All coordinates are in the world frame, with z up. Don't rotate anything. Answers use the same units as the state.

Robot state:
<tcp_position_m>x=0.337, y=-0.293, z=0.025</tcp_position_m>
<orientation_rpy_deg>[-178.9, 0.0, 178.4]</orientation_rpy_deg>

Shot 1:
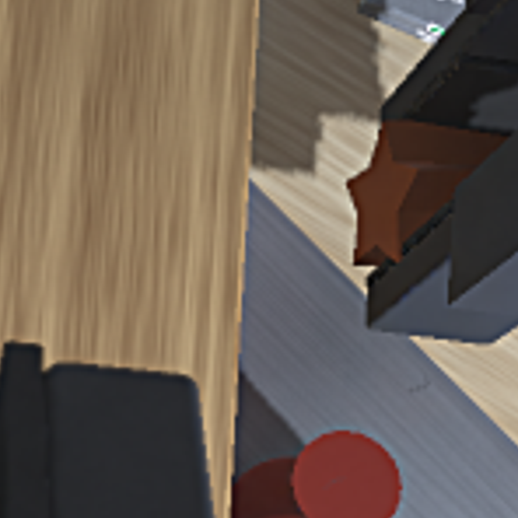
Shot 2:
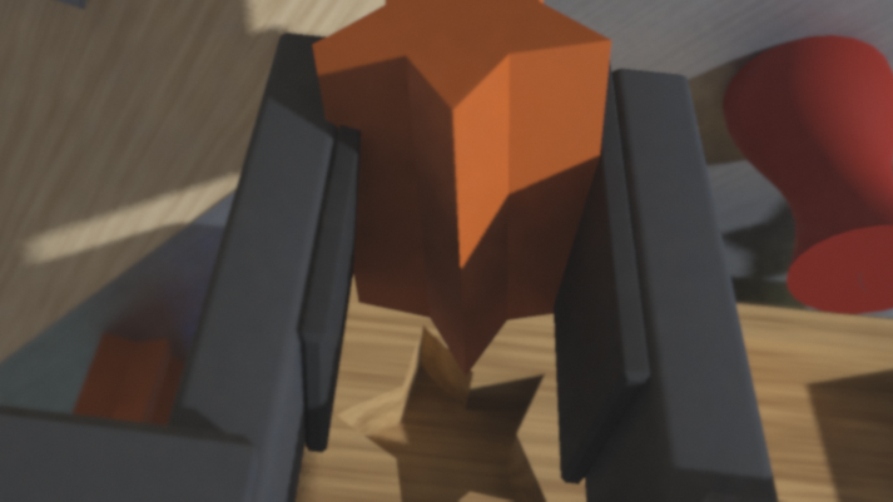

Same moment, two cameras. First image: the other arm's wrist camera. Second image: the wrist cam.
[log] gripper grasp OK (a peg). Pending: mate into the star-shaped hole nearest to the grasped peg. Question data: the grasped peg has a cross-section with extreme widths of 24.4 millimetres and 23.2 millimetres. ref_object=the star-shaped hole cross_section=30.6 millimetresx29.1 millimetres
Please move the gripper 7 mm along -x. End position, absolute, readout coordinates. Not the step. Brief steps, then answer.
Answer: Now at x=0.337, y=-0.293, z=0.025
Move by x=-0.007, y=0.000, z=0.000
x: 0.337 - 0.007 = 0.330
y: -0.293 + 0.000 = -0.293
z: 0.025 + 0.000 = 0.025
So: x=0.330, y=-0.293, z=0.025
